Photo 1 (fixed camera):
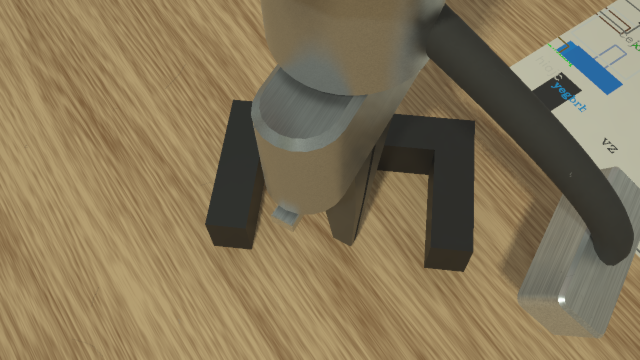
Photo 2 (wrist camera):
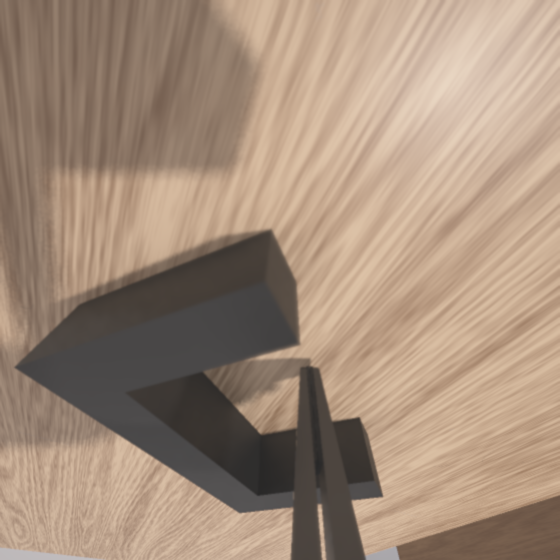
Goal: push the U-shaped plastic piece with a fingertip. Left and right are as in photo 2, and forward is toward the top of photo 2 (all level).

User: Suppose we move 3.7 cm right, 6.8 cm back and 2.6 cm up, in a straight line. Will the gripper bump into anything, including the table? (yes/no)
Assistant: yes

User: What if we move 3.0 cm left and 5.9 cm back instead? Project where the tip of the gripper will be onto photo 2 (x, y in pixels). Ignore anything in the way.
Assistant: (246, 439)

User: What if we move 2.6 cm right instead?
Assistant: (371, 374)

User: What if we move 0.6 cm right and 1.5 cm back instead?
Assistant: (320, 394)

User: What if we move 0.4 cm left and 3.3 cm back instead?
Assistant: (296, 415)
